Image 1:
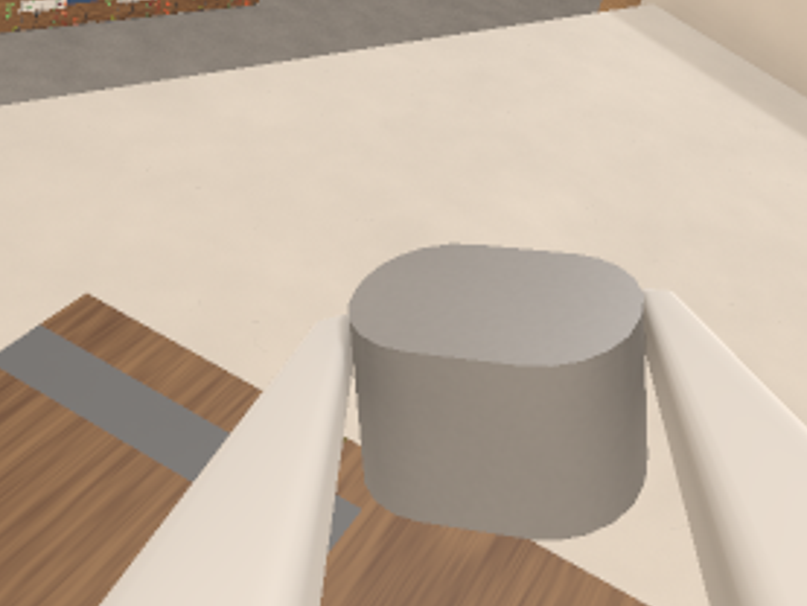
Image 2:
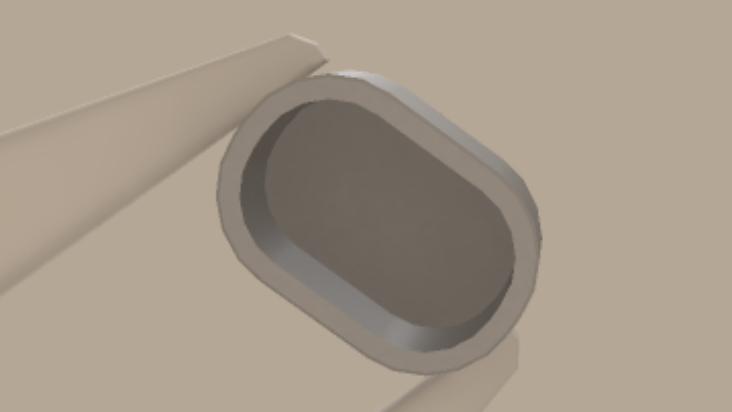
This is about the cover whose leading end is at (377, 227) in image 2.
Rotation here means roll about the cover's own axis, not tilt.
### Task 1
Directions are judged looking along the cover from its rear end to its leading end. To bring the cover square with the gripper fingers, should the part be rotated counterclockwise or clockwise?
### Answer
Counterclockwise
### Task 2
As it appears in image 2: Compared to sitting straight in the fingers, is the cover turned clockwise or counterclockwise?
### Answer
Counterclockwise
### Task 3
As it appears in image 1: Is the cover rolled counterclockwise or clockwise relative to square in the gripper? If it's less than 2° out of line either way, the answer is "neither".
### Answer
Clockwise
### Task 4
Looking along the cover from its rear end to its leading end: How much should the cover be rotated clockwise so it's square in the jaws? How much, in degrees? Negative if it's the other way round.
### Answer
-20
